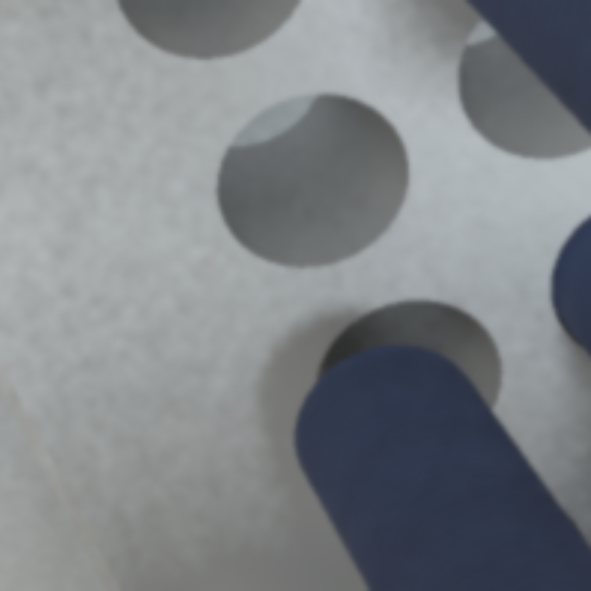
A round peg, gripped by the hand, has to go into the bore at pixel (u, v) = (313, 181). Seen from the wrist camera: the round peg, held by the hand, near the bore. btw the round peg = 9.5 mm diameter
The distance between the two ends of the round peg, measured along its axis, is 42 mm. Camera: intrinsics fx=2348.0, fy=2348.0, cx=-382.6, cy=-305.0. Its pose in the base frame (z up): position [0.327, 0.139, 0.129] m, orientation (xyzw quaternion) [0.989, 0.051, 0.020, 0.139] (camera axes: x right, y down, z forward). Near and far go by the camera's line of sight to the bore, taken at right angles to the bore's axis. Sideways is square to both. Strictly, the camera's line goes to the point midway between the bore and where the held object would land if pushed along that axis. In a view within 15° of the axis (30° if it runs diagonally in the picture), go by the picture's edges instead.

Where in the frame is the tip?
(387, 428)

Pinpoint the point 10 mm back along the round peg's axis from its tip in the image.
(467, 554)

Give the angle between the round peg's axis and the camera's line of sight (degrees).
39°

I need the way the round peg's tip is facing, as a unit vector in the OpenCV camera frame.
[-0.05, -0.28, 0.96]

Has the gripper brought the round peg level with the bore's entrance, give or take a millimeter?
No

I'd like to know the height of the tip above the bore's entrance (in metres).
0.0072 m

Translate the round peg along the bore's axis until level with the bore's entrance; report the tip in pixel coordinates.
(341, 349)

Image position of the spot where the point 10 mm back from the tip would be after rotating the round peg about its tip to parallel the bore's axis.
(461, 554)

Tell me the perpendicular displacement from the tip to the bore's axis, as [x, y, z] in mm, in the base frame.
[-3.3, 9.6, 0.0]

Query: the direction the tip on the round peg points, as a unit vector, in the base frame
[-0.03, 0.00, -1.00]

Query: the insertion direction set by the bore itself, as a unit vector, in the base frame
[0.00, 0.00, -1.00]

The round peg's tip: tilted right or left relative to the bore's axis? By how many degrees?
Left, 1°

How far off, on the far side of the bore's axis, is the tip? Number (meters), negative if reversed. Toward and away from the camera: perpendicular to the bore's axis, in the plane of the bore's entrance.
0.0095

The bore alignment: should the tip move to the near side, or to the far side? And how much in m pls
Near side, 0.0095 m

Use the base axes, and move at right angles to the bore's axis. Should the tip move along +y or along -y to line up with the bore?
+y
